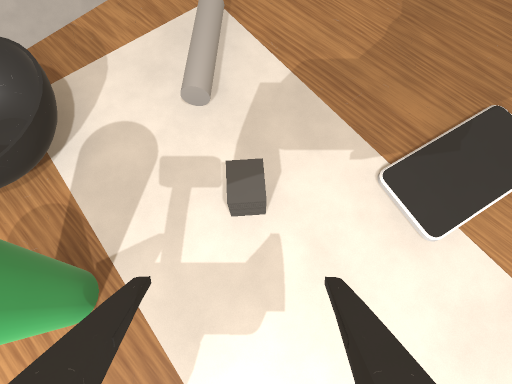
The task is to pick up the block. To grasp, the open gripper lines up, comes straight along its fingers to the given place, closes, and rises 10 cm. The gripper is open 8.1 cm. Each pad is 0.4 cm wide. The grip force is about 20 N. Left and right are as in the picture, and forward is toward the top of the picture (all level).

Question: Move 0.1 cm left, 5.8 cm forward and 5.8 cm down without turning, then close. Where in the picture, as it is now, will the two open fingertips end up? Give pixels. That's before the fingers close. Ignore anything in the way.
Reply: (187, 202) and (298, 202)

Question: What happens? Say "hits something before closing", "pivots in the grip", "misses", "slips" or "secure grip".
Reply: misses
